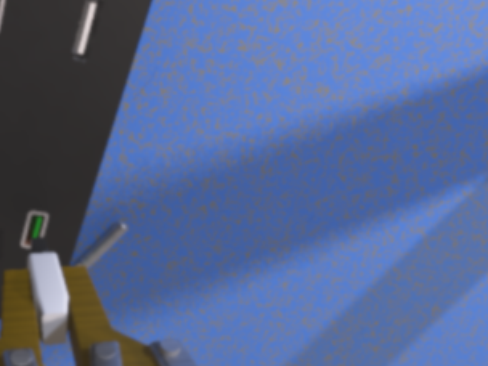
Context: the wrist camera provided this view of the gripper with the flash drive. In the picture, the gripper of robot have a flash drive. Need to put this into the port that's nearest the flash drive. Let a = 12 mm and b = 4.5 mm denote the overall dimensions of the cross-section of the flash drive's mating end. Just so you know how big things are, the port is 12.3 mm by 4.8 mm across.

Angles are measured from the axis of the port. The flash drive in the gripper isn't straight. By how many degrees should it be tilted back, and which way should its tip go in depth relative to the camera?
4°, tip toward the camera
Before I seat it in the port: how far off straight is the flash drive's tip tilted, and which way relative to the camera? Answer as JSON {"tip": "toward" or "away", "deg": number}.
{"tip": "away", "deg": 4}
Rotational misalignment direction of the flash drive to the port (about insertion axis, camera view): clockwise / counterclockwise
counterclockwise
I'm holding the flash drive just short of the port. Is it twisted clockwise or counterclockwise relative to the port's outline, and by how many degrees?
Counterclockwise, 13 degrees.
